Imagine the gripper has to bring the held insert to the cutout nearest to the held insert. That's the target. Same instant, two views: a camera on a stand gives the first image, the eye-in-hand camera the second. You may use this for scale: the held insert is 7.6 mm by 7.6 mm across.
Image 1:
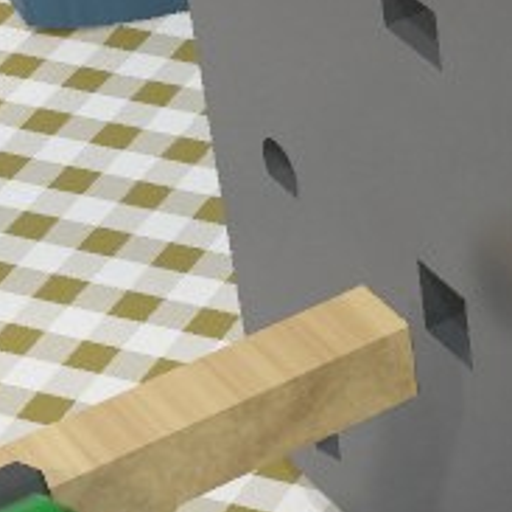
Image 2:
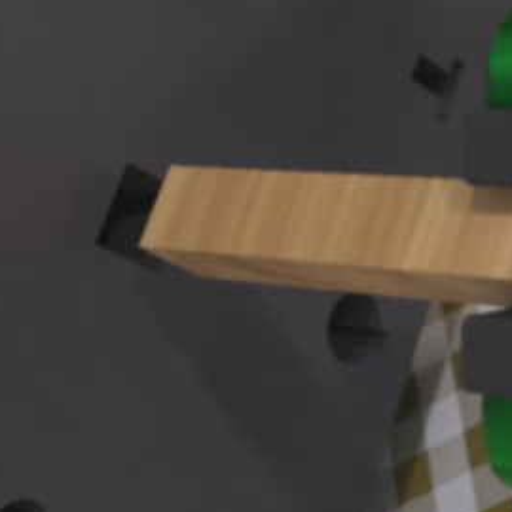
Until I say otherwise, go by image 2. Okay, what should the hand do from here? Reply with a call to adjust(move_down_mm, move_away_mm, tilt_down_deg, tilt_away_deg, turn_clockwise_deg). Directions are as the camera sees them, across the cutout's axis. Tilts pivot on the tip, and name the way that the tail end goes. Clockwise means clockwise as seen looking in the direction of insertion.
adjust(0.0, 0.0, 0, 0, 0)
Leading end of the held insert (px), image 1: (393, 338)
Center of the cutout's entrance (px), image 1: (445, 314)
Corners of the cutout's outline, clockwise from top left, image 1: (416, 258), (464, 299), (473, 371), (425, 329)
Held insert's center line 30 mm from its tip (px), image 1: (90, 476)
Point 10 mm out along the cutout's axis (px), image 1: (348, 358)
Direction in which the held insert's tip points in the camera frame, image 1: [0.81, -0.41, 0.43]
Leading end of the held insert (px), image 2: (183, 221)
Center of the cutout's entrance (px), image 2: (143, 218)
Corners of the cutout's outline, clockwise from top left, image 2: (127, 161), (189, 195), (159, 274), (94, 243)
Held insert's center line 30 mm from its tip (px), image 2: (438, 240)
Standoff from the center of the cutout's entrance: 5.4 mm
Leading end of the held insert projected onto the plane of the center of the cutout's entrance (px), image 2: (143, 218)
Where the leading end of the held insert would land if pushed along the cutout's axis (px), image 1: (445, 314)
